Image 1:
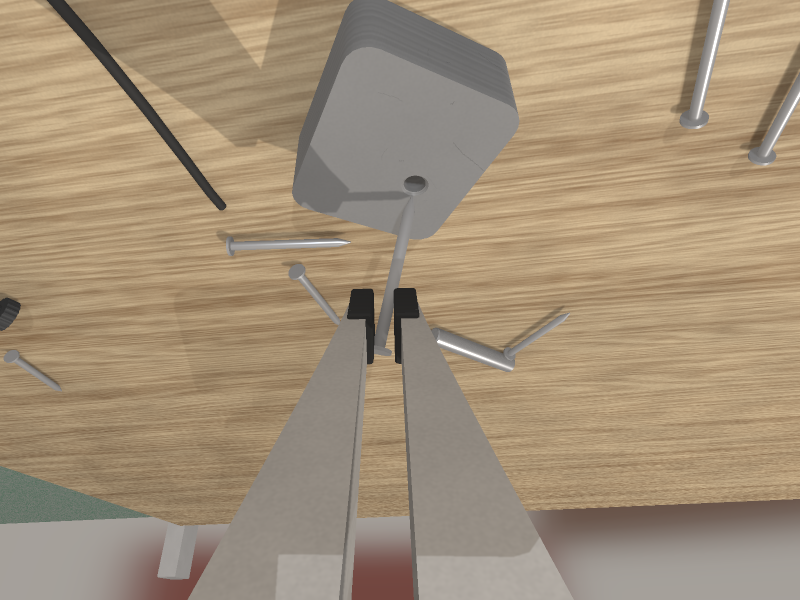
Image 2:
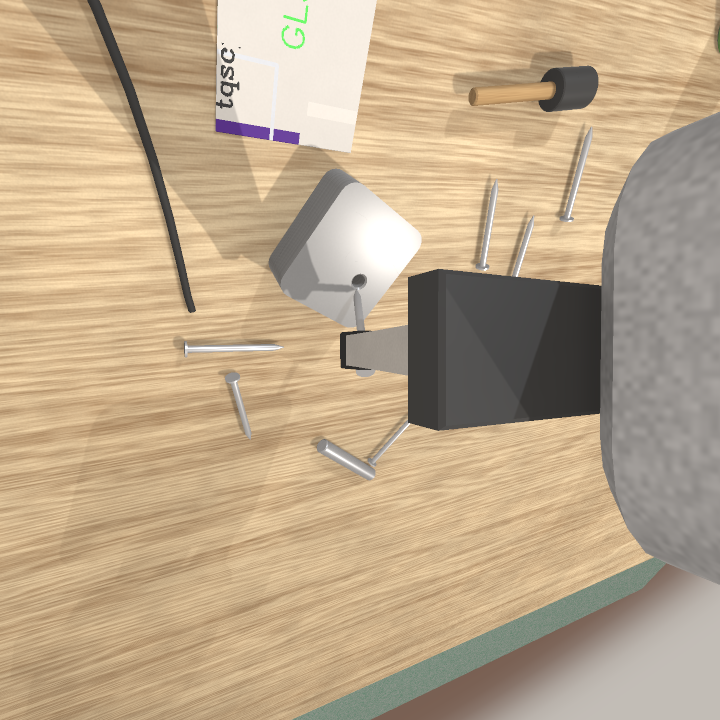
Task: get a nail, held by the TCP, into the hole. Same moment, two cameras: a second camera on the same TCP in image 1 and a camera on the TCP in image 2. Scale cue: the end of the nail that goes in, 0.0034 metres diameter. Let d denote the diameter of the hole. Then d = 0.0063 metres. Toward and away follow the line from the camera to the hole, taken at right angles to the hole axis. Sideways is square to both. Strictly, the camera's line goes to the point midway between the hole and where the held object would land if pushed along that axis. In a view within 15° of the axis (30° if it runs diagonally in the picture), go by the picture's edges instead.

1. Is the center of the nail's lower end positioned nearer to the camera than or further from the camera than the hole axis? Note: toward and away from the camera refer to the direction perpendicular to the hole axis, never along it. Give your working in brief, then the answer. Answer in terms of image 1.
Image 1: tip at [412, 195], hole at [414, 185]
Image 2: tip at [356, 289], hole at [359, 281]
Let g be the gap along the axis, d the offset away from image 1's camera, and s the offset to the right in image 1
s ≈ -0.8 mm
In image 1 it looks 2.8 mm out along the axis: 0.7 g + 0.72 d = 2.8
In image 2 it looks -3.2 mm across the axis (right is positive): -0.74 d + 0.68 s = -3.2
Solving: g = 0.3 mm, d = 3.6 mm
Final answer: further
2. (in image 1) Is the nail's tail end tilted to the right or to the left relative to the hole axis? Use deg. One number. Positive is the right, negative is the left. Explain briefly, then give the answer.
Tip at [412, 195]
30 mm back along its center line: [391, 292]
If it were straight, that would be at [417, 279]
The difference has a component of 27.5 px to the left
At about 3.75 px/mm, that's 27.5 / 3.75 = 7.3 mm
Its tail end leans asin(7.3 / 30) = 14° that way, so its tip points to the right
Final answer: -14
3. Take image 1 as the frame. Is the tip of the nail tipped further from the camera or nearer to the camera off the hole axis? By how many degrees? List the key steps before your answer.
If it were straight, the nail would be seen about 45° from end-on
It's seen about 62° from end-on
Its tail end leans 62 - 45 = 17° further from the camera, so its tip points nearer to the camera
Final answer: 17 degrees nearer
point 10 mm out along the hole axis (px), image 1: [416, 211]
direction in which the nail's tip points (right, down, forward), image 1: [0.21, -0.94, 0.26]
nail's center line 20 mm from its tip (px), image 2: [359, 320]
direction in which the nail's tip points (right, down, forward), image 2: [-0.08, -0.76, 0.64]
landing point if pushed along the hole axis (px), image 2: [356, 289]
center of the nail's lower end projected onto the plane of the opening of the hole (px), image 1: [412, 195]
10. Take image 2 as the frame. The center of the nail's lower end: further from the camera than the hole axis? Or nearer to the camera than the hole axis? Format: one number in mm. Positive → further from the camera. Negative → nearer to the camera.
1.9
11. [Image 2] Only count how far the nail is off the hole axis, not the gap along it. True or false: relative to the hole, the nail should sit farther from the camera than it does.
False
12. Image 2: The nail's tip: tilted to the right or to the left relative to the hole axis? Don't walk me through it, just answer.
right
